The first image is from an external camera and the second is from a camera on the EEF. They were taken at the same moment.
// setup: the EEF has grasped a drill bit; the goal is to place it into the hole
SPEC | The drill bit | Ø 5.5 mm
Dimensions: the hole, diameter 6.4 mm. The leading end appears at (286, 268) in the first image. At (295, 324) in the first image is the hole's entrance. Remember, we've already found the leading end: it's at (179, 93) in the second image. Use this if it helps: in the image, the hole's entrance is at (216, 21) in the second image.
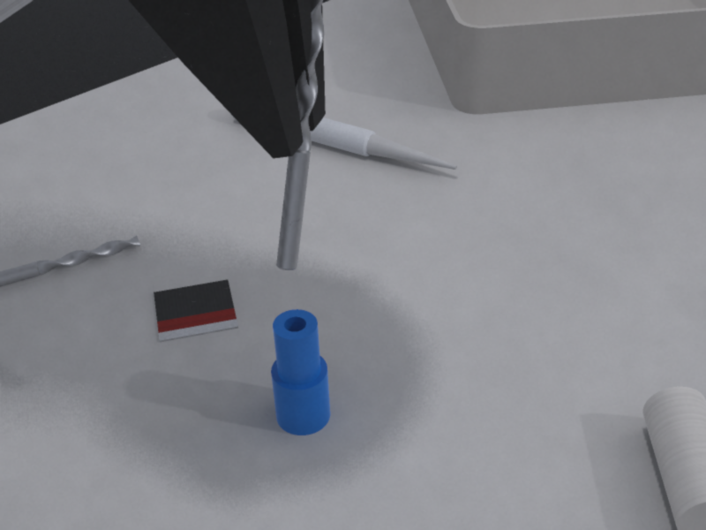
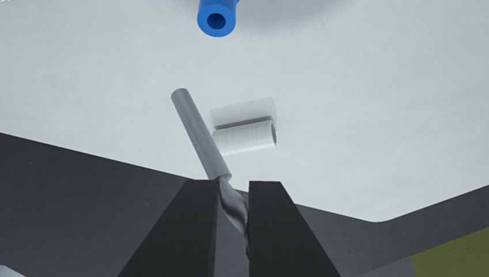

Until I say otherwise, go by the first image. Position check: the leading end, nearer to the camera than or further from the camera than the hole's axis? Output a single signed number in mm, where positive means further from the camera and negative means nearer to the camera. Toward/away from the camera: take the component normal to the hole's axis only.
-10.1
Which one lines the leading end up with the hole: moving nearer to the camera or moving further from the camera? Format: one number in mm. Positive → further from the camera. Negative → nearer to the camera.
10.1
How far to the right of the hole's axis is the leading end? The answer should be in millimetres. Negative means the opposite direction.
-1.0
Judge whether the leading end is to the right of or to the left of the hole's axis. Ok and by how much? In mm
1.0 mm left
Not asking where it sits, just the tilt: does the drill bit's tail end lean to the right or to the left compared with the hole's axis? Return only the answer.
Right
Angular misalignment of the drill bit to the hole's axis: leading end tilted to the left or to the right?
Left
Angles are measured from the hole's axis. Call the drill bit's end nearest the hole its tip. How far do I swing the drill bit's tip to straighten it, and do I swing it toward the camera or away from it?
24°, away from the camera
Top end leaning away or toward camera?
away
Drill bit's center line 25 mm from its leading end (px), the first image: (297, 173)
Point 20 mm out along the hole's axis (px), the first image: (290, 270)
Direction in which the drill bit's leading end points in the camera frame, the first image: [-0.13, 0.96, 0.24]
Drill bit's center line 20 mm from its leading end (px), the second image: (205, 146)
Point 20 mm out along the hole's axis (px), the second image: (212, 63)
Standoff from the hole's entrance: 28.9 mm
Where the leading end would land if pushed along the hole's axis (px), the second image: (189, 30)
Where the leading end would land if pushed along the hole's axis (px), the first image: (294, 348)
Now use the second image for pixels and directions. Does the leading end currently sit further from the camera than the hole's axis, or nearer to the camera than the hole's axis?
Further
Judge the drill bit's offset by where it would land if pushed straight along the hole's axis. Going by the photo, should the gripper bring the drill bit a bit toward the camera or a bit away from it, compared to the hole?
A bit toward the camera, 5.4 mm.
